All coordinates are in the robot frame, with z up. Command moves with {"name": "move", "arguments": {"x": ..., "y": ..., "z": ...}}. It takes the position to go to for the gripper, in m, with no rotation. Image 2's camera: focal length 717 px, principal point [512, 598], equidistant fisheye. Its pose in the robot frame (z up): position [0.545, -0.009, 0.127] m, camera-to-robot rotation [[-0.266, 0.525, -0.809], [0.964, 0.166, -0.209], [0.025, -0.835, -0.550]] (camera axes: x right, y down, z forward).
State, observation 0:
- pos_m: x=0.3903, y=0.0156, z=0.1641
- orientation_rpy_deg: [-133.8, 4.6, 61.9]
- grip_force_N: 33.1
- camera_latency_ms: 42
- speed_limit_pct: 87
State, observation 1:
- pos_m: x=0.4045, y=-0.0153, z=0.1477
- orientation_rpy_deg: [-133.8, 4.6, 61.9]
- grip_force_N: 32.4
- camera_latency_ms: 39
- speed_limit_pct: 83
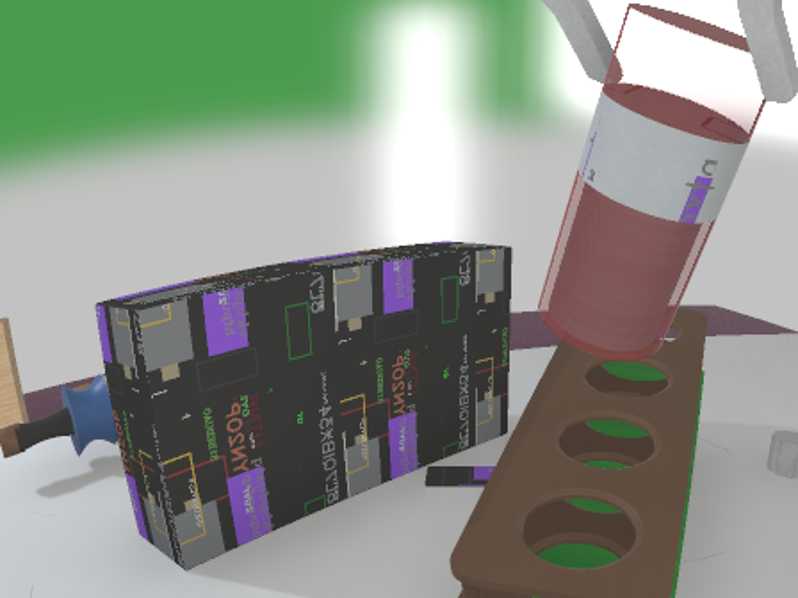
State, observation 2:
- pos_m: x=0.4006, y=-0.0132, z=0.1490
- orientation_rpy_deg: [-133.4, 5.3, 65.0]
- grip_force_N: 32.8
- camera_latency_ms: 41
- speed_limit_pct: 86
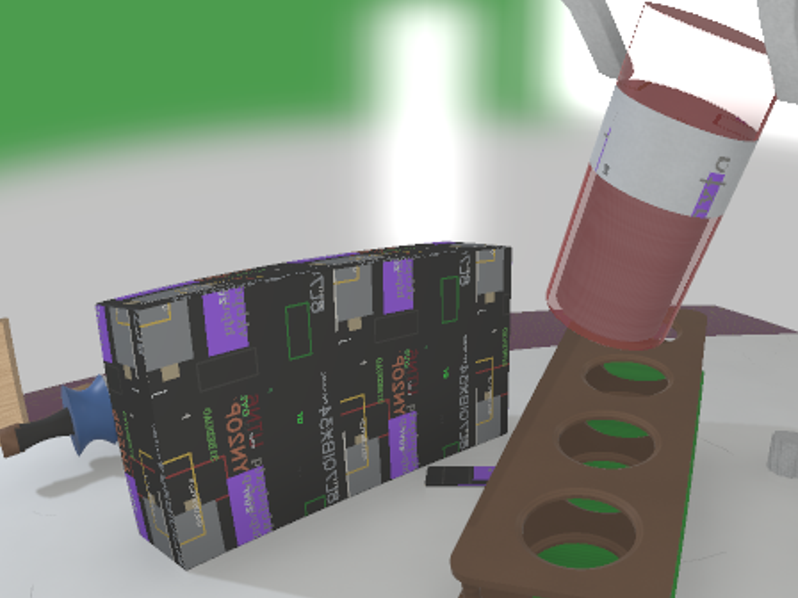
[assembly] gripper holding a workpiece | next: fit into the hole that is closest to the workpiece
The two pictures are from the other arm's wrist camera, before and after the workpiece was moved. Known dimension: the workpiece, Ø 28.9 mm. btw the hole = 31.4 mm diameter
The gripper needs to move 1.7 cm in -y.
{"name": "move", "arguments": {"x": 0.4006, "y": -0.0302, "z": 0.1490}}
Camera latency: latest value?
41 ms
